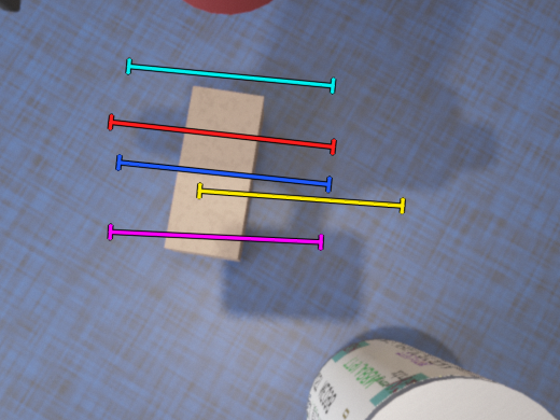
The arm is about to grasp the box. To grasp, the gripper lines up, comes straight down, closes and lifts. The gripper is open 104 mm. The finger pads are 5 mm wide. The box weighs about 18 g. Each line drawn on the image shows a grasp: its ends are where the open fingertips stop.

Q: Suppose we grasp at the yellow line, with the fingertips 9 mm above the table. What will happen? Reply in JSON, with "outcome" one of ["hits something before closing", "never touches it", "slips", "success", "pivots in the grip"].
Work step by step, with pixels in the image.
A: Open fingertips: (199, 190) and (402, 205)
Way in: a finger hits the box at (194, 187).
Answer: {"outcome": "hits something before closing"}
